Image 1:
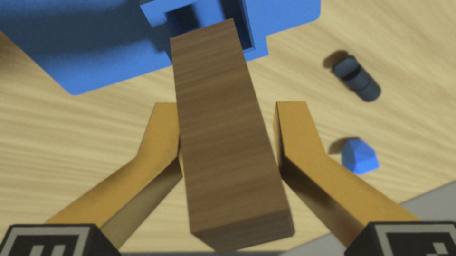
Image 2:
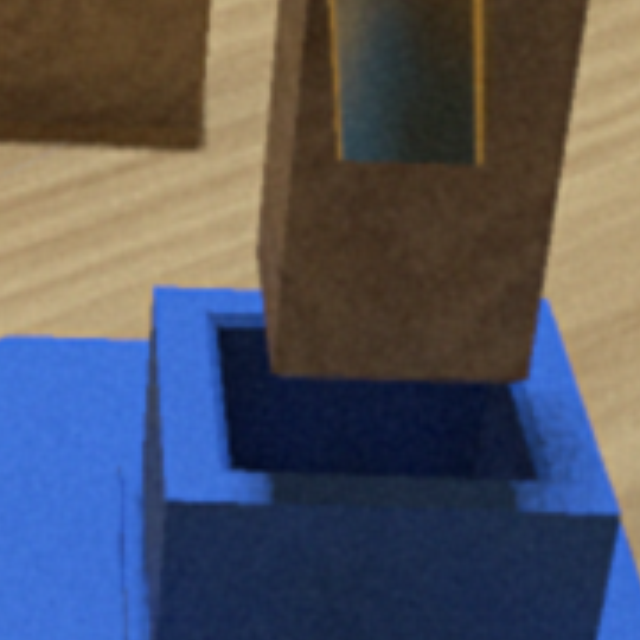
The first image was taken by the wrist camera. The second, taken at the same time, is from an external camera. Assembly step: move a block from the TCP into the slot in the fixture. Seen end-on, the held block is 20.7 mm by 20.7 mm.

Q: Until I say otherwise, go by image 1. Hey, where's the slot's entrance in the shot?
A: (212, 33)
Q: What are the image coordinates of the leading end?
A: (209, 50)
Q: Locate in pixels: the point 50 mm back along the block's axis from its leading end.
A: (238, 183)
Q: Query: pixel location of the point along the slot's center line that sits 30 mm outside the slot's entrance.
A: (226, 96)
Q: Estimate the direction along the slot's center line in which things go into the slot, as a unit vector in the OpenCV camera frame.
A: [-0.18, -0.81, 0.56]
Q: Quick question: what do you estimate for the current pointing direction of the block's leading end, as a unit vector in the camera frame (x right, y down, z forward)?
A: [-0.17, -0.81, 0.56]
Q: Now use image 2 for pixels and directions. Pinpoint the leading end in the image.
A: (385, 324)
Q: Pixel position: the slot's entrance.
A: (370, 392)
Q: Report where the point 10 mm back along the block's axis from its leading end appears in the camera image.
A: (398, 218)
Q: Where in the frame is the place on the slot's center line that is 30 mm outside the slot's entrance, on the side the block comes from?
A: (410, 69)
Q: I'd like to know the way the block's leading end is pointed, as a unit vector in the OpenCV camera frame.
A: [-0.02, 0.83, 0.55]
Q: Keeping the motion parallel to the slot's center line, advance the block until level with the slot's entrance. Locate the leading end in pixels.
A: (375, 405)
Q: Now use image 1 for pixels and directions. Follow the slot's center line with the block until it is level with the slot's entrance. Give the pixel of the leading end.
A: (206, 35)
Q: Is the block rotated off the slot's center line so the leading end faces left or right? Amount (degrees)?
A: 0°
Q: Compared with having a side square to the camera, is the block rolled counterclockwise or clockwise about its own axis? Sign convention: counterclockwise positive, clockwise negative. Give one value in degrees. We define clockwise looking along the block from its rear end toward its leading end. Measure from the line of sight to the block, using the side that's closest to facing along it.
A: 7
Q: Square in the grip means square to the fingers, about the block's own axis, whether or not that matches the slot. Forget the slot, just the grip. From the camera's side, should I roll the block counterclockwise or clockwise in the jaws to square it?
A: clockwise
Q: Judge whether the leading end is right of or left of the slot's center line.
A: left
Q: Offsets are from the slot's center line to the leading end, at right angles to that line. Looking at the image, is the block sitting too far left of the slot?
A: Yes
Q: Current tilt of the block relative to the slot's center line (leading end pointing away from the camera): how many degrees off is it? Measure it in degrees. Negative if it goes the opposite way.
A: 0
